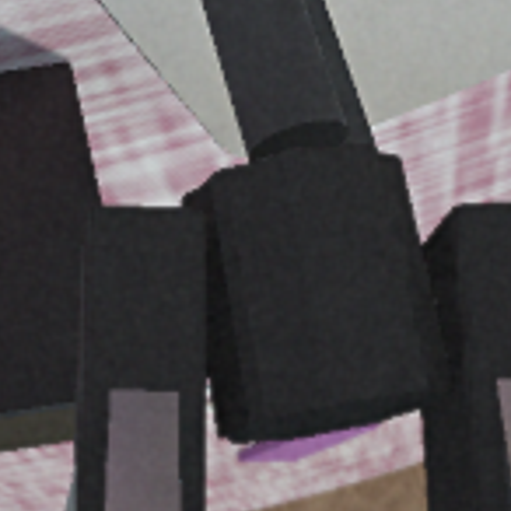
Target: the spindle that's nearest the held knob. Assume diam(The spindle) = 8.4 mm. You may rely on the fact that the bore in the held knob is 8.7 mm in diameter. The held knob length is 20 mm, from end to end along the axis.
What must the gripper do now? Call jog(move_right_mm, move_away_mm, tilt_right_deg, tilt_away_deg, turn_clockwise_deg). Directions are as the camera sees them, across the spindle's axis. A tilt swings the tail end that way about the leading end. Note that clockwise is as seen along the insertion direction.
jog(1.5, 0.5, 6, -4, 0)

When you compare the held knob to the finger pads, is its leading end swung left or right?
Left
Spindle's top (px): (298, 145)
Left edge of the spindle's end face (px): (248, 160)
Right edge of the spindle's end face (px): (348, 129)
